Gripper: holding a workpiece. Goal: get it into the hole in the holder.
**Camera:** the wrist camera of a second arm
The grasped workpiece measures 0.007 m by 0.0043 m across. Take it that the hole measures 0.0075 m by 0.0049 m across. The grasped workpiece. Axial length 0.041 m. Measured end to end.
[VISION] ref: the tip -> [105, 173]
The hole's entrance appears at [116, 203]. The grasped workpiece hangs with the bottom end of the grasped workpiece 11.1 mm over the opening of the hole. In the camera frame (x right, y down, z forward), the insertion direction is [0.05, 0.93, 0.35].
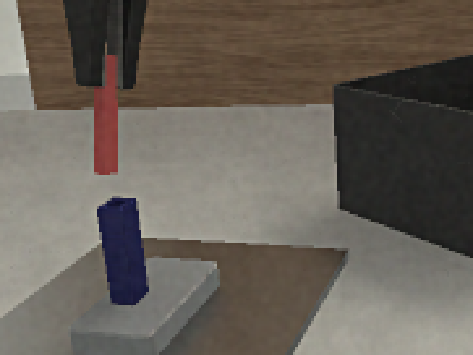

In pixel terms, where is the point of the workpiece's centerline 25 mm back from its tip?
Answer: [105, 102]
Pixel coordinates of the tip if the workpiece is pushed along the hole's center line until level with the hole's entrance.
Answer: [110, 203]
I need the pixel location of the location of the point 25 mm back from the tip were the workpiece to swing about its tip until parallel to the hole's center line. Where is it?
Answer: [95, 103]
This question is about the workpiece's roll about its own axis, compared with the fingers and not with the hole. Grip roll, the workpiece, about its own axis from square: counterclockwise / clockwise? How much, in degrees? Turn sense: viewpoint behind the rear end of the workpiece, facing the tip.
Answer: Hard to tell from this view: somewhere between 41 deg clockwise and 18 deg counterclockwise. I'd look again from closer, or from another side.
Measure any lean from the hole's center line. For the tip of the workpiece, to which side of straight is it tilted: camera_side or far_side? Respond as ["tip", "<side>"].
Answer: ["tip", "camera_side"]
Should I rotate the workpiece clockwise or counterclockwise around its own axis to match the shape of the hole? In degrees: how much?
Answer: Can't tell exactly from this view: somewhere between 27 deg clockwise and 32 deg counterclockwise. A closer look or another angle would help.
